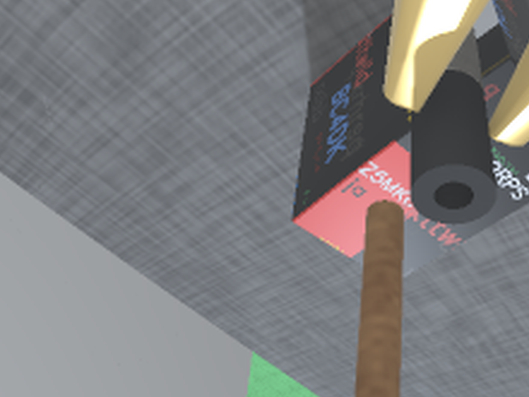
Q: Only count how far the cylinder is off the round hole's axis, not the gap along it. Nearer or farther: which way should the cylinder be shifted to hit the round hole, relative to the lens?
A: Nearer

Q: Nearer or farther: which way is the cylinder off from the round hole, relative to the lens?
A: Farther

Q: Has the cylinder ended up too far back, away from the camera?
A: Yes

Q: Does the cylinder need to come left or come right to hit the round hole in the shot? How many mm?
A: Right, 10.8 mm
